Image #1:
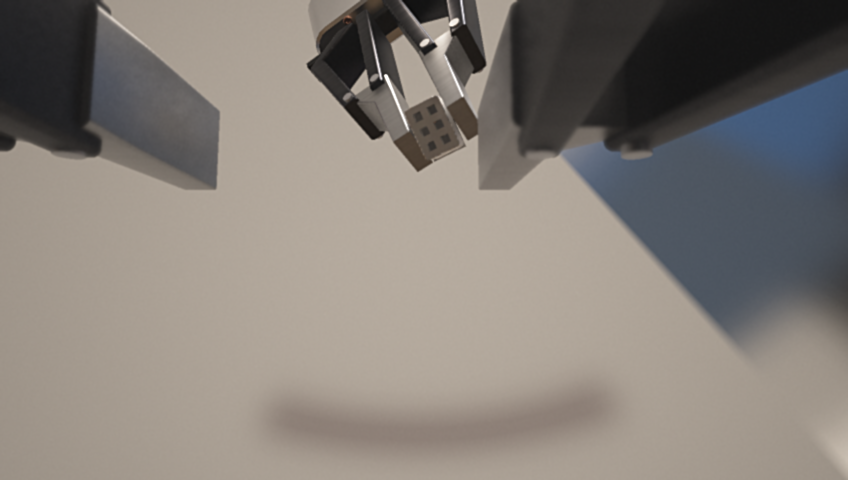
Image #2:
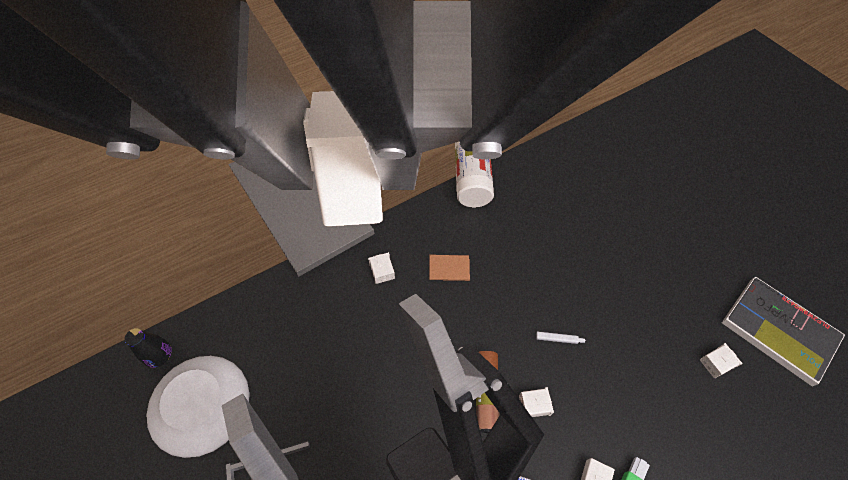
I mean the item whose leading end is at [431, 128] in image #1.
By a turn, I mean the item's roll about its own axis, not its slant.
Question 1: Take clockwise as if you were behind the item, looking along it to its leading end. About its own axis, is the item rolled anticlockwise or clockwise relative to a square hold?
anticlockwise
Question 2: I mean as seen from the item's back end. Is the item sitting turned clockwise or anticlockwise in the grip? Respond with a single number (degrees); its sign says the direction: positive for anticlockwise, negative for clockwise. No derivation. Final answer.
+6
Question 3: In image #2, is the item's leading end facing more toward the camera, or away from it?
away
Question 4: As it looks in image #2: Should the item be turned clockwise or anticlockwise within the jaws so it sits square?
clockwise
